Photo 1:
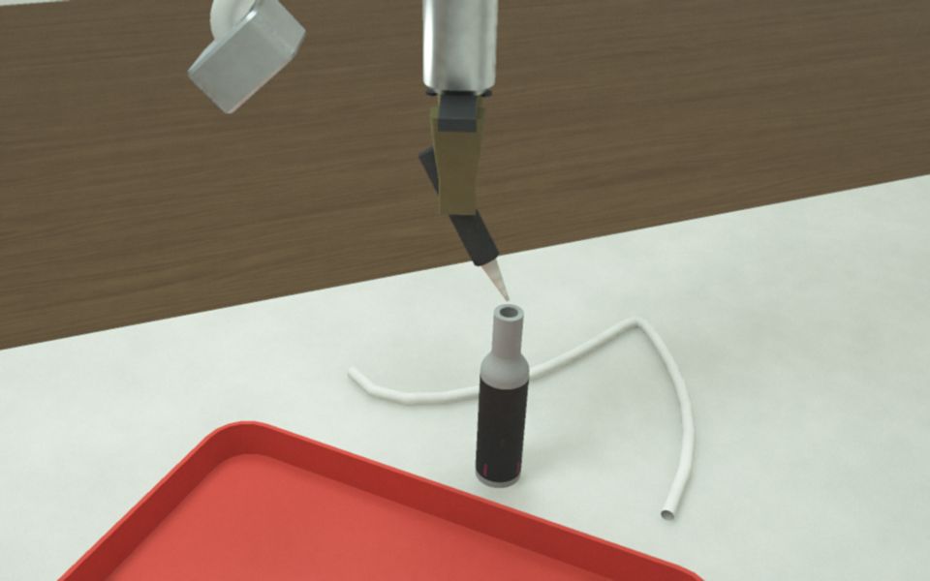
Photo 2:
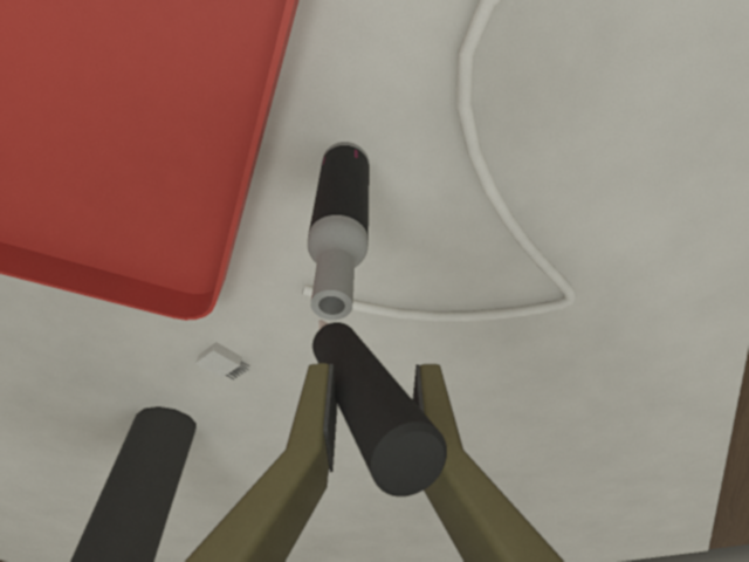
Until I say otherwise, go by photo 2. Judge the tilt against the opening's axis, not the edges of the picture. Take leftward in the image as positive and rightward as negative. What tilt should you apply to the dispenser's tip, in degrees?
-13°
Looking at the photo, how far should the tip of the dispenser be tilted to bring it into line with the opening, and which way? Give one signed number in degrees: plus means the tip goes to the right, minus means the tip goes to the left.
13°
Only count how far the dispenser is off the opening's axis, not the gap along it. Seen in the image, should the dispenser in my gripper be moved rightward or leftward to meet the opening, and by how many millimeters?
Rightward, 2.9 mm
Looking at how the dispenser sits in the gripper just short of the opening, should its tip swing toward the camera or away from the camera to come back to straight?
Its tip should swing 32° toward the camera.
